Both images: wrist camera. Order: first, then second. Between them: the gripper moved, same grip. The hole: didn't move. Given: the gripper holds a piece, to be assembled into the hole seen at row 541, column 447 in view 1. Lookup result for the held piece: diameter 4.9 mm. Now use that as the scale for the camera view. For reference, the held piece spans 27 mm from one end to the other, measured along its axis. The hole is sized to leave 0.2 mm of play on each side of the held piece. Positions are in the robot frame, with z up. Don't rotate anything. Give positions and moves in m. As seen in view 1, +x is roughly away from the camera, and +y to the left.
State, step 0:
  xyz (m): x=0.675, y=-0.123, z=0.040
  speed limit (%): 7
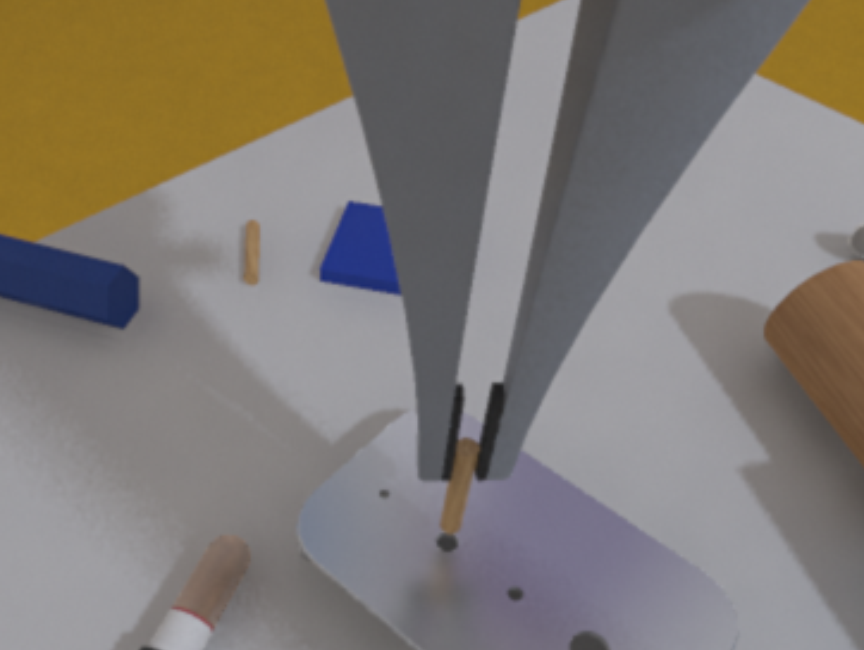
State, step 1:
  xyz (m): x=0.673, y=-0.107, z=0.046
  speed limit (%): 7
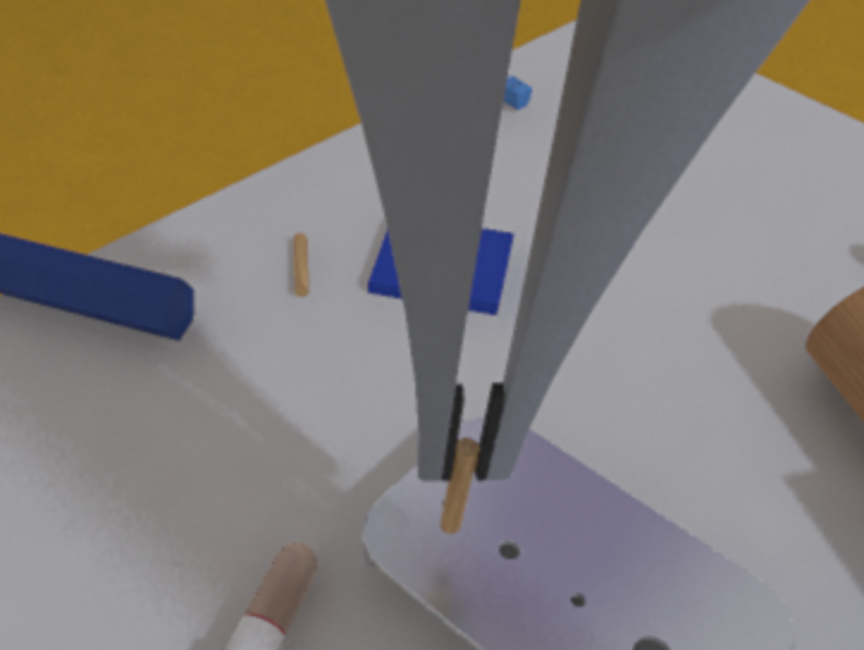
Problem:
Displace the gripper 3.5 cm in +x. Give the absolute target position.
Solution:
x=0.708, y=-0.107, z=0.046
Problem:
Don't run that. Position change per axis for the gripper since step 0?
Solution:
x=-0.002, y=0.016, z=0.006
